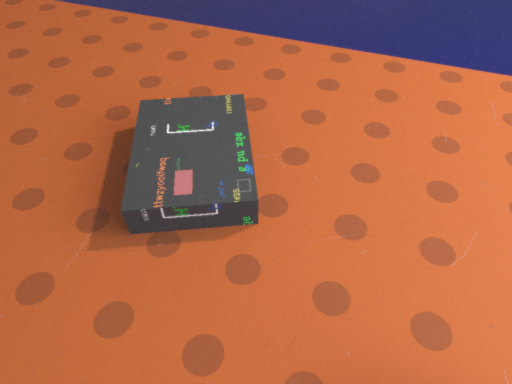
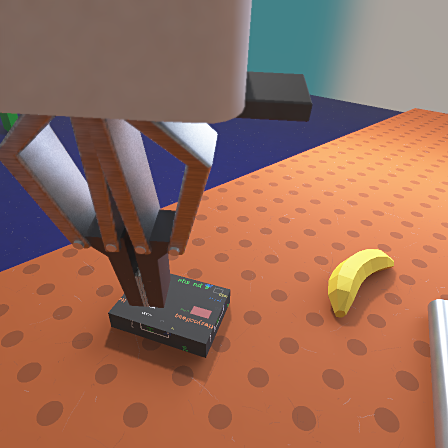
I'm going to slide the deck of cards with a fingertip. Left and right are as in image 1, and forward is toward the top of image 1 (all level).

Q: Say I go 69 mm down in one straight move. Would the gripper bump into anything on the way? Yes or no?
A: No
